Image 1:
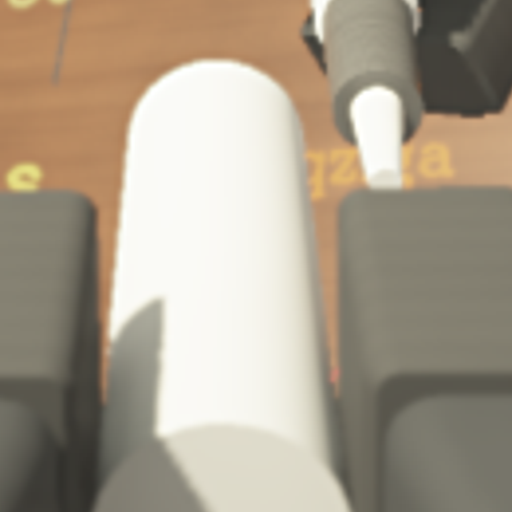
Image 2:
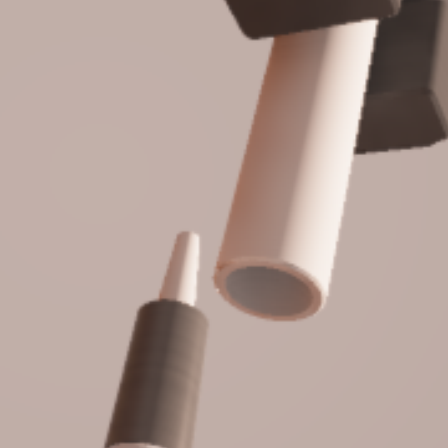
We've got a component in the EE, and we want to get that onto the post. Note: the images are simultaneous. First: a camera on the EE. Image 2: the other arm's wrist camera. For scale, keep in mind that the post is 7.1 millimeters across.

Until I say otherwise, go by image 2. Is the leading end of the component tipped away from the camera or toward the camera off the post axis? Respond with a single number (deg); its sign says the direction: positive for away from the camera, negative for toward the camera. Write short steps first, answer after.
Leading end at (268, 291)
30 mm back along its center line: (316, 70)
If it were straight, that would be at (295, 81)
The difference has a component of 14.8 px toward the camera
At about 6.48 px/mm, that's 14.8 / 6.48 = 2.3 mm
Its back end leans asin(2.3 / 30) = 4° that way, so its leading end points away from the camera
=> 4
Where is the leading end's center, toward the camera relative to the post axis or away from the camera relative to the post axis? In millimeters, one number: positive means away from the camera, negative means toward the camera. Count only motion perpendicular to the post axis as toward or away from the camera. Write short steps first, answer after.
Image 2: leading end at (268, 291), post at (188, 238)
Image 1: leading end at (216, 142), post at (385, 182)
Let g be the gap along the axis, d the offset away from image 2's camera, and s the offset to the right in image 2
s ≈ 8.2 mm
In image 2 it looks -3.6 mm out along the axis: 0.79 g - 0.62 d + 0.03 s = -3.6
In image 1 it looks -10.4 mm across the axis (right is positive): -0.93 d - 0.36 s = -10.4
Solving: g = 1.4 mm, d = 8.0 mm
=> 8.0
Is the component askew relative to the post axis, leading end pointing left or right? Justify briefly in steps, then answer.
Leading end at (268, 291)
30 mm back along its center line: (316, 70)
If it were straight, that would be at (295, 81)
The difference has a component of 19.1 px right
At about 8.92 px/mm, that's 19.1 / 8.92 = 2.1 mm
Its back end leans asin(2.1 / 30) = 4° that way, so its leading end points left
=> Left
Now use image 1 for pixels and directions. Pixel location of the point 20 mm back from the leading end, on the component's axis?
(218, 301)
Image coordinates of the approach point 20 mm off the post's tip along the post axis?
(408, 378)
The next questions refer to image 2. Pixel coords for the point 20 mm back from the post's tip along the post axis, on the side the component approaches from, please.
(216, 89)
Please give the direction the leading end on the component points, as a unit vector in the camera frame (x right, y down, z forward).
[-0.27, 0.77, -0.58]
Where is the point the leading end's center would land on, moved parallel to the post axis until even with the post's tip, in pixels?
(267, 302)
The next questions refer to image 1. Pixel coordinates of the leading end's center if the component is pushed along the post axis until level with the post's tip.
(217, 132)
